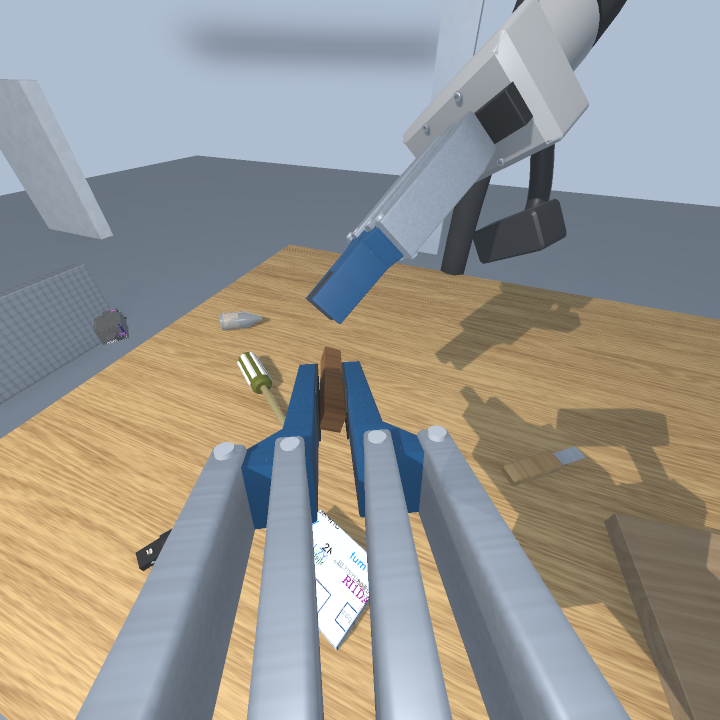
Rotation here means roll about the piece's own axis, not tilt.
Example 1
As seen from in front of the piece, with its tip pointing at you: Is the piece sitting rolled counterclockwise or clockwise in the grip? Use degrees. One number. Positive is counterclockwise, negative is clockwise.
+18
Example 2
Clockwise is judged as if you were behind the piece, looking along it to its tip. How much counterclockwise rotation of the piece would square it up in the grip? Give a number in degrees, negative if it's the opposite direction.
+18
